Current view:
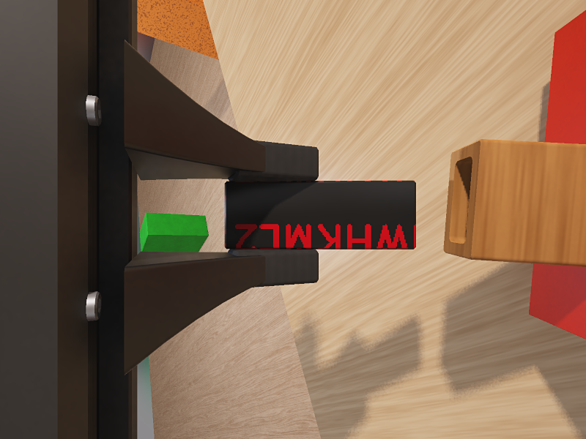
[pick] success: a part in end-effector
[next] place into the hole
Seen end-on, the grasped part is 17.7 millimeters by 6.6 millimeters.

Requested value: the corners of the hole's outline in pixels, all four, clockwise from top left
(455, 161), (473, 155), (465, 244), (448, 241)
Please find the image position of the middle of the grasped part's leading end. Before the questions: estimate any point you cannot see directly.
(412, 215)
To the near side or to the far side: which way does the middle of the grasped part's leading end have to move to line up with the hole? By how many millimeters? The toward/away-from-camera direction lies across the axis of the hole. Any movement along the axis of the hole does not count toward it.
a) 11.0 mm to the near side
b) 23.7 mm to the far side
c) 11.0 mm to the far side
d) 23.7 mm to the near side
a
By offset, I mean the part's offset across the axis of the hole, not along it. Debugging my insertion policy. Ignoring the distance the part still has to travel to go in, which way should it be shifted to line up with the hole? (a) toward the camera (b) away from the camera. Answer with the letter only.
a
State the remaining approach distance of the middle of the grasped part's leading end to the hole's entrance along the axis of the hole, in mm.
6.7 mm
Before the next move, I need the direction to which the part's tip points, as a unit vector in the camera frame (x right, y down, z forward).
[1.00, 0.00, -0.03]
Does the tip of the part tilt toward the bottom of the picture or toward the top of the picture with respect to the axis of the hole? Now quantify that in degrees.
4 degrees up
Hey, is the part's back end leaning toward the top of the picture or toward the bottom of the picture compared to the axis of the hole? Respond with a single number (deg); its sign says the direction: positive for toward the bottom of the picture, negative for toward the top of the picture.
4
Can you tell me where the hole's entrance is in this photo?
(460, 201)
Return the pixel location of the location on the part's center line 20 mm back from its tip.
(335, 215)
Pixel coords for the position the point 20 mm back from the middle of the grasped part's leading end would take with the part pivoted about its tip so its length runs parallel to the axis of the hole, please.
(336, 210)
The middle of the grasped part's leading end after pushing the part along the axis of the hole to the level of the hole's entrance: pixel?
(438, 216)
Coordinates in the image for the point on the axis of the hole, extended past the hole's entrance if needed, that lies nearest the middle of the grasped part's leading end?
(430, 199)
